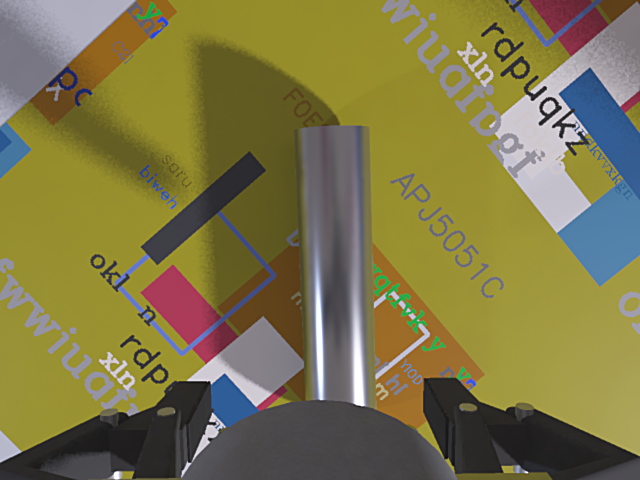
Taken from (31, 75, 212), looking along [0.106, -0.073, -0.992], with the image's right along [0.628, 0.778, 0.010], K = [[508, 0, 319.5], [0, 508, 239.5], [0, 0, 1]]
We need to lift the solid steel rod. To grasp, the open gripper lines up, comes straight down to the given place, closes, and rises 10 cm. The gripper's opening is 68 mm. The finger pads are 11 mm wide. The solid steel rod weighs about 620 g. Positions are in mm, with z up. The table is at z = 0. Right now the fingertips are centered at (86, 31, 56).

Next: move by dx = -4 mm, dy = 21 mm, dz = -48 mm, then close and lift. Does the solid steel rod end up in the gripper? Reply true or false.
true

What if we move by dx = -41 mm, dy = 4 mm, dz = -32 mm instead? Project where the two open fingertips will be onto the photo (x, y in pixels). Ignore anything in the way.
(164, 272) and (345, 270)

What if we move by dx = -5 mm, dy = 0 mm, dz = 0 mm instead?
(202, 387) and (414, 384)
